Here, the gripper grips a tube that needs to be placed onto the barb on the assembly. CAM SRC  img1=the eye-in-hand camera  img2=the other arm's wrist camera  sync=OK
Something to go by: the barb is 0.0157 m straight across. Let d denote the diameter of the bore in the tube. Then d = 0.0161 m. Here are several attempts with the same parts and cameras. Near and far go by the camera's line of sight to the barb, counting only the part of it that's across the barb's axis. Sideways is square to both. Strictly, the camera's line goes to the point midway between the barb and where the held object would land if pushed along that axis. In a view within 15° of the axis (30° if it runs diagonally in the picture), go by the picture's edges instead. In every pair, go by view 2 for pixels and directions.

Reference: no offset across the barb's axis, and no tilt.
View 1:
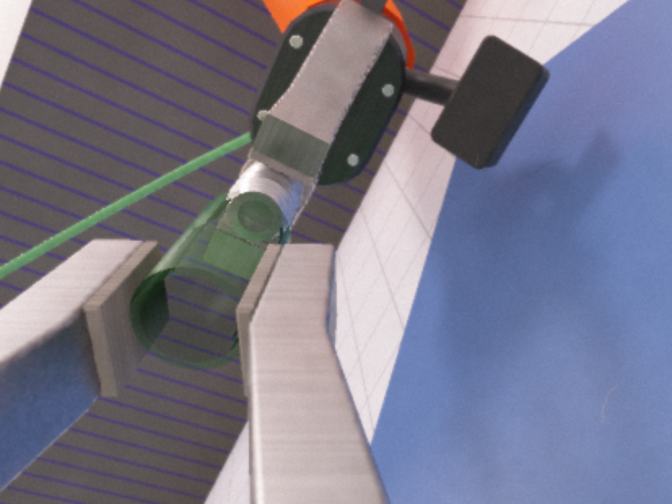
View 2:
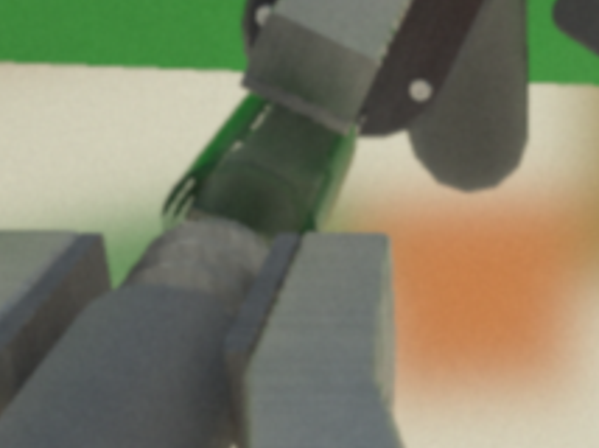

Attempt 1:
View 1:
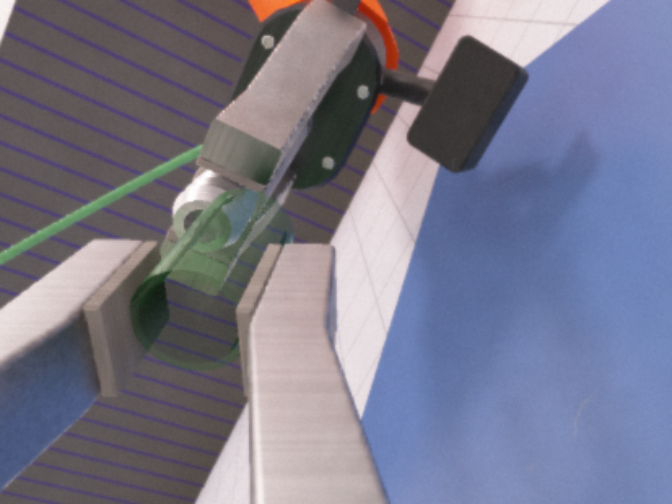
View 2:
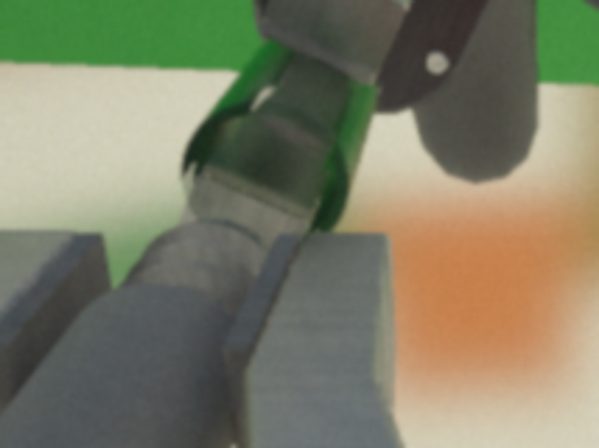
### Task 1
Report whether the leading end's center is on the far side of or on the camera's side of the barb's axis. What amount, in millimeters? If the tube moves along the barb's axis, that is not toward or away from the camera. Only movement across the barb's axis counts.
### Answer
11 mm to the camera's side
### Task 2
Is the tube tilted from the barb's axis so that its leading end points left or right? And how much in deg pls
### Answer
1.2 deg right
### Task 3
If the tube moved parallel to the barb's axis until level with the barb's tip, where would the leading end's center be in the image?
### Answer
(259, 192)
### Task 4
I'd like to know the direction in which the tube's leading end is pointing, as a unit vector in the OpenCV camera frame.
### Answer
[0.07, 0.40, -0.91]

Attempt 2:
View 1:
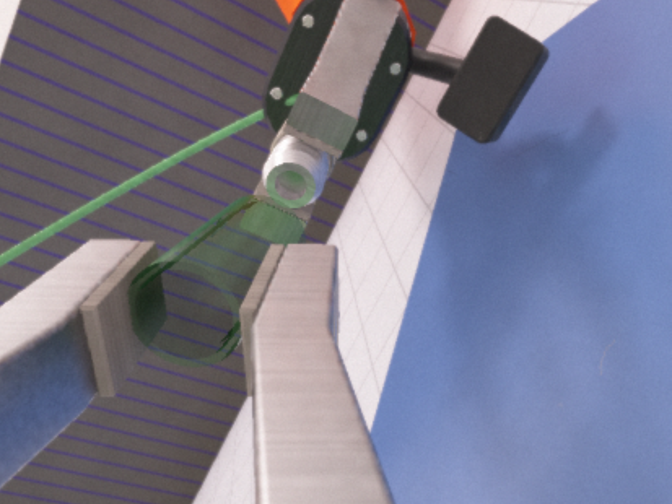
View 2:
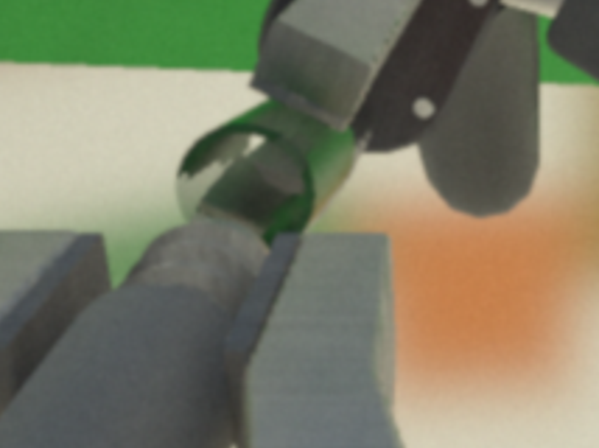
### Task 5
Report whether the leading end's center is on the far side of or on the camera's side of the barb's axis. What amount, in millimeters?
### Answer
2 mm to the far side
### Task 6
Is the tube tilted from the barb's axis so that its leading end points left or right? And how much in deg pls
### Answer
5.5 deg left
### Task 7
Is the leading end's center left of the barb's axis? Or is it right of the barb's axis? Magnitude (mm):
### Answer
2 mm left
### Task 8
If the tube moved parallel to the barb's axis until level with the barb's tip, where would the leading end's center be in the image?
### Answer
(194, 275)
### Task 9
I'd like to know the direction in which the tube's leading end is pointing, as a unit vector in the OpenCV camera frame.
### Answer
[0.03, 0.25, -0.97]

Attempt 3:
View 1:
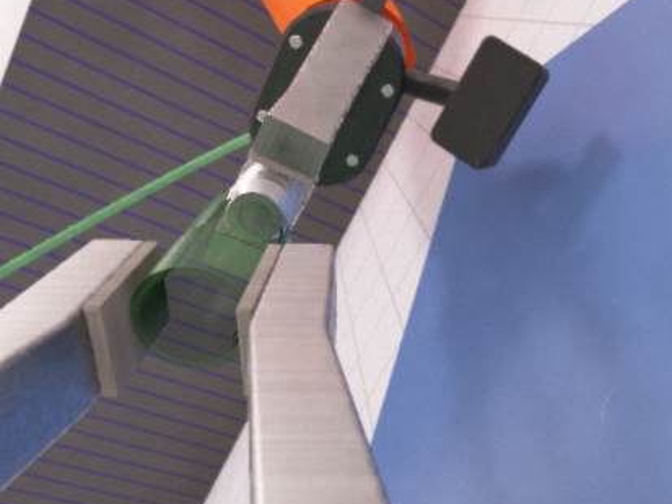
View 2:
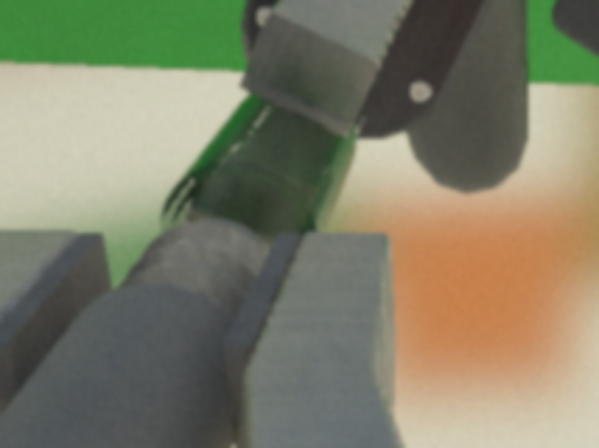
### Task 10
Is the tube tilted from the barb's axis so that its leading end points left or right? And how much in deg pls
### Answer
0.0 deg
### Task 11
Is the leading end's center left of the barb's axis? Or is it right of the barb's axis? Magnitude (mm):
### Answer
0 mm
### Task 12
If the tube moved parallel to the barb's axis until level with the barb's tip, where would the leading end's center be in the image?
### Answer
(220, 267)
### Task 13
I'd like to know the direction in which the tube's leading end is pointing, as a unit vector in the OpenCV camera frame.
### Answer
[0.03, 0.41, -0.91]

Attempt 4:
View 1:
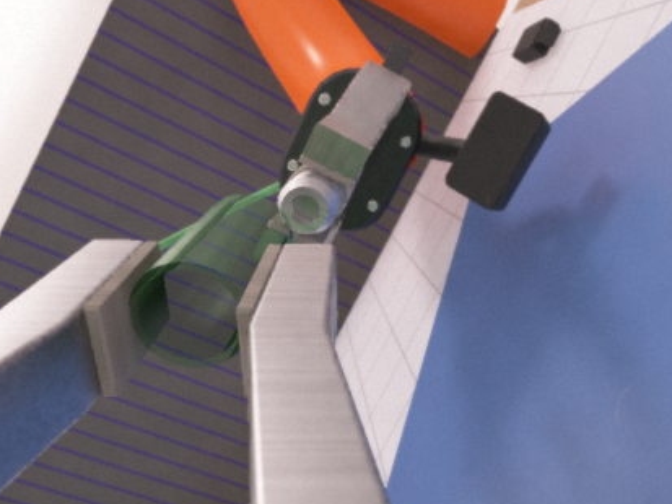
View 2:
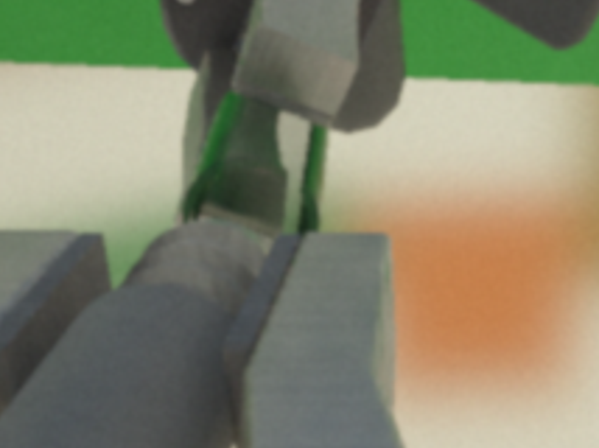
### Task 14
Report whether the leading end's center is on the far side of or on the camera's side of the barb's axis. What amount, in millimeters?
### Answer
7 mm to the far side
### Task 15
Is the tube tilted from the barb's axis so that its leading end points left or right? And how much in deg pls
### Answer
6.7 deg right
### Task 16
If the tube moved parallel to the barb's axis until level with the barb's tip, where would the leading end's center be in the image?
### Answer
(196, 316)
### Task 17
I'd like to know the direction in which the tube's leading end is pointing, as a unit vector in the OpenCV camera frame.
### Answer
[0.15, 0.44, -0.89]

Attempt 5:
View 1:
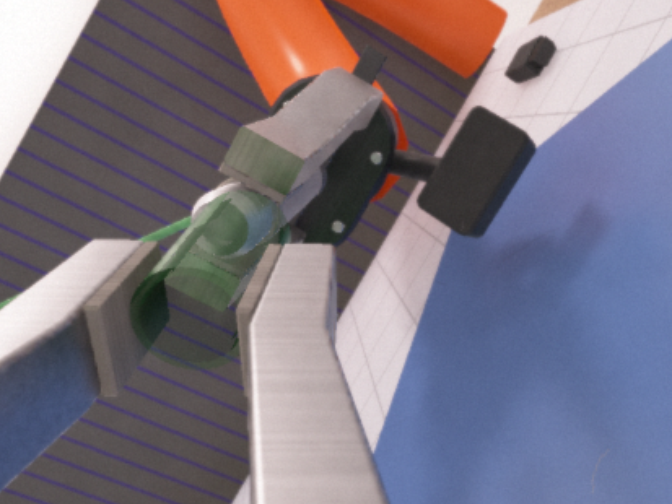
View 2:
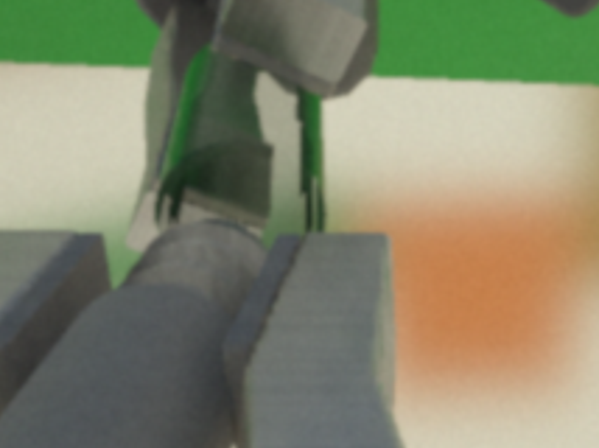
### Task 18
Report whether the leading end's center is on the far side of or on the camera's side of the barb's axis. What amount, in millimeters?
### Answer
6 mm to the camera's side
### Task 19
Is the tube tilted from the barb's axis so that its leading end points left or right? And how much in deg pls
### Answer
11.3 deg right
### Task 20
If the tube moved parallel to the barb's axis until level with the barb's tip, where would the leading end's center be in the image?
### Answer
(237, 224)
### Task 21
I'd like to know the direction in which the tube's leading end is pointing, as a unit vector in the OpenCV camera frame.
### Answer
[0.20, 0.50, -0.84]
